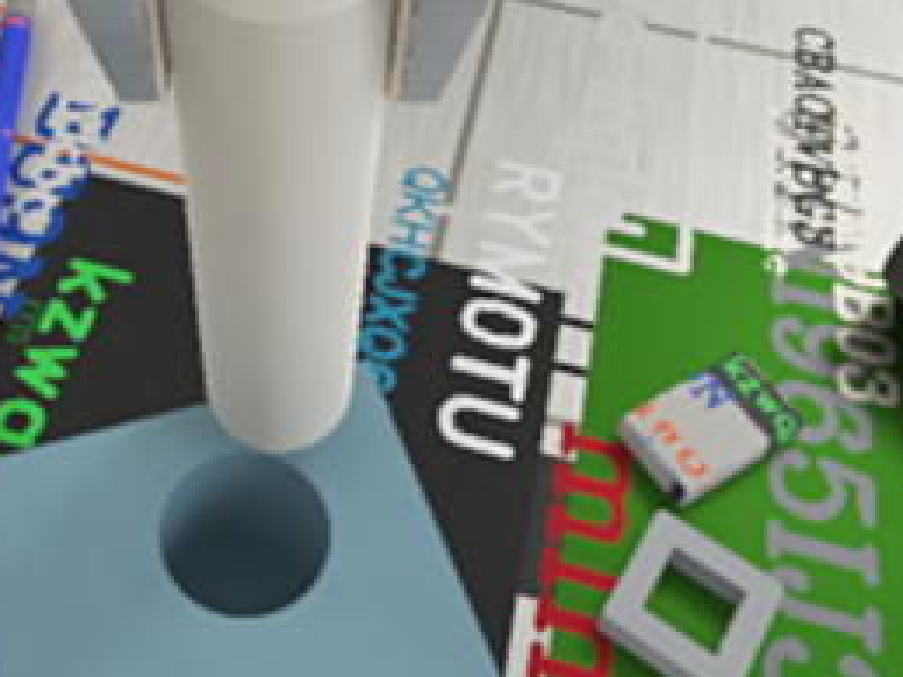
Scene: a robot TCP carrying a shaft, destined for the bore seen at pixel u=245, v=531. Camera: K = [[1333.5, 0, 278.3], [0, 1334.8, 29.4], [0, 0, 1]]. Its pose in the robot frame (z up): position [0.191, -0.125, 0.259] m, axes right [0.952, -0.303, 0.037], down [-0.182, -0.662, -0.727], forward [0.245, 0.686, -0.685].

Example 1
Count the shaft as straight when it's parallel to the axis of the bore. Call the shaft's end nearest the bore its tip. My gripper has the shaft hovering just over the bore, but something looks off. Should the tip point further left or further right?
Further left.

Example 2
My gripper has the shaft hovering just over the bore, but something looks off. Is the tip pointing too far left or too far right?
Too far right.

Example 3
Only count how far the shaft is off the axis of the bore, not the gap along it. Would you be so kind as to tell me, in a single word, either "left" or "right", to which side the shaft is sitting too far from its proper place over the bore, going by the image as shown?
right

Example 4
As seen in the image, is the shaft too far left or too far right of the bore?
Too far right

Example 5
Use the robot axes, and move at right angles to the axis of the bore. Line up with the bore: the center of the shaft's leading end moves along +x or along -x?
-x

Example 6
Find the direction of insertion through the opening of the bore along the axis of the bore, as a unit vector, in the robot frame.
[0.00, 0.00, -1.00]

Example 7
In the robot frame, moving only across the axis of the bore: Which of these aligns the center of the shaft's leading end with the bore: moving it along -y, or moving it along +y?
-y

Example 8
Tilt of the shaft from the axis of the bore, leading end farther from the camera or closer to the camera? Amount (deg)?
Farther, 9.8°

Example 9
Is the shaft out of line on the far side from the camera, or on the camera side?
On the far side from the camera, 17.5 mm.

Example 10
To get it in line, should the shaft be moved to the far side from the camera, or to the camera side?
To the camera side, 17.5 mm.

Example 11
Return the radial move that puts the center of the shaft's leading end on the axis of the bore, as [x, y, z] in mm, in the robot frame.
[-8.9, -15.4, 0.0]
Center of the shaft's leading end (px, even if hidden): (278, 386)
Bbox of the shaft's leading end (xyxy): [223, 334, 334, 440]
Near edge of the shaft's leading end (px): (276, 441)
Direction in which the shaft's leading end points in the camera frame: [0.00, 0.60, 0.80]
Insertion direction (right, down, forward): [-0.04, 0.73, 0.69]
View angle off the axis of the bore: 26.1°
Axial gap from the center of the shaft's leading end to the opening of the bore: 3.7 mm
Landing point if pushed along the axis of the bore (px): (277, 402)
